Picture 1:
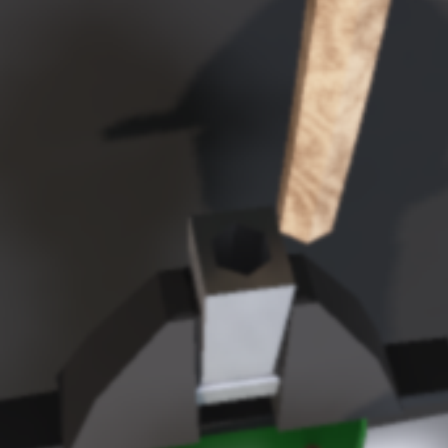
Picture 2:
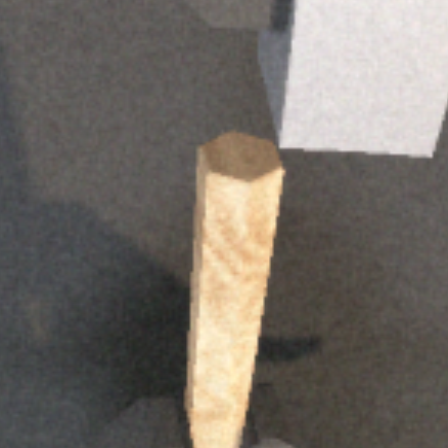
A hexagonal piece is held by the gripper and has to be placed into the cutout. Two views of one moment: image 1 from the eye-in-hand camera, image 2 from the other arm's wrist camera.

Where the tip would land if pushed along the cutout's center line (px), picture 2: (245, 99)
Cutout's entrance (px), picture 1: (241, 249)
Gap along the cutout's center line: 7.5 mm
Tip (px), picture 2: (240, 156)
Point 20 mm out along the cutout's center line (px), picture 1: (248, 176)
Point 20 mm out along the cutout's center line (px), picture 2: (316, 236)
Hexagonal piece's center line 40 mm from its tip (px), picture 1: (341, 30)
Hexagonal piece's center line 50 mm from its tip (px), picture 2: (214, 410)
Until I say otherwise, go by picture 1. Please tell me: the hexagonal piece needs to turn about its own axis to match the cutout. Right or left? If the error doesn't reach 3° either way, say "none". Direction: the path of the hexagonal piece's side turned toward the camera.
Right
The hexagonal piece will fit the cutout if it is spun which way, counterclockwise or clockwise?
counterclockwise
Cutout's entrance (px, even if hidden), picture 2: (341, 101)
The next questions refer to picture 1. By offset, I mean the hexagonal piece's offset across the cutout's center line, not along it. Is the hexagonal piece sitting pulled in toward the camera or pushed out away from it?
Pushed out away from the camera, 3.1 mm.
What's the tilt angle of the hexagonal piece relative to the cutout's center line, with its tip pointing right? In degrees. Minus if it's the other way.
0
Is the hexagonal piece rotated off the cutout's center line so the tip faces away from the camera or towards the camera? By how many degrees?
Towards, 1°
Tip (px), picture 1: (303, 219)
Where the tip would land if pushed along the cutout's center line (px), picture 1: (297, 244)
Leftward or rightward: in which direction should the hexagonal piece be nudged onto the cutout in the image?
Leftward
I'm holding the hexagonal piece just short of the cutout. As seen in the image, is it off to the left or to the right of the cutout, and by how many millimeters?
To the right, 9.3 mm
